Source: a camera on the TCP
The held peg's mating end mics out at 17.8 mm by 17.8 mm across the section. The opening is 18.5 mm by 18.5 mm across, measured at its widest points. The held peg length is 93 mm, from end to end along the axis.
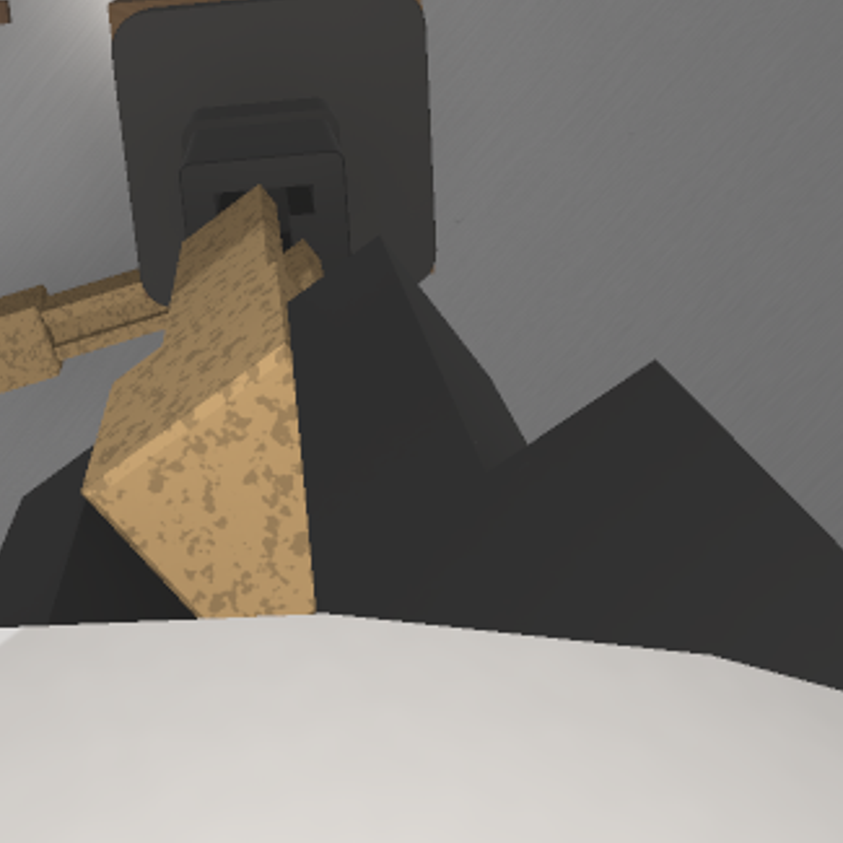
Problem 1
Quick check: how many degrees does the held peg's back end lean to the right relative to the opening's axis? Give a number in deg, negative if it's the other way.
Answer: 1

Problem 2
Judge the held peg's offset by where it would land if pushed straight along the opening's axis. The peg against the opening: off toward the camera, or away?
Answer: away

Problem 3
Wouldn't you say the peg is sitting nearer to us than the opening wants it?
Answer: No

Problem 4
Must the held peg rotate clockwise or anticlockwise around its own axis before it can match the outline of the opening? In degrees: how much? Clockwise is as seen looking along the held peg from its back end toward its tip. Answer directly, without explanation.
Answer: clockwise, 33°

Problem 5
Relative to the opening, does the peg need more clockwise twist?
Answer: Yes.

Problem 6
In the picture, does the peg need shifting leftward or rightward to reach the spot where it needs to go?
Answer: It needs shifting rightward.

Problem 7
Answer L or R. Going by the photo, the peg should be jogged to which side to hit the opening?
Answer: R

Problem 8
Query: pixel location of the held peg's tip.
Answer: [250, 250]

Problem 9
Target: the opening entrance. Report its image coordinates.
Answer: [267, 237]

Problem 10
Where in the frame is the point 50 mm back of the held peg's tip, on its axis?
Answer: [255, 351]

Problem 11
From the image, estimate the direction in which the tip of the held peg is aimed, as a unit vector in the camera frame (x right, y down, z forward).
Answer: [-0.01, -0.27, 0.96]

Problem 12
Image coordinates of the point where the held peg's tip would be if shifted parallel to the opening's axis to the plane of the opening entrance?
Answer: [250, 241]

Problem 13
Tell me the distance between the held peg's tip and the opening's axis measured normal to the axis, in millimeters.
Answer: 3.3 mm
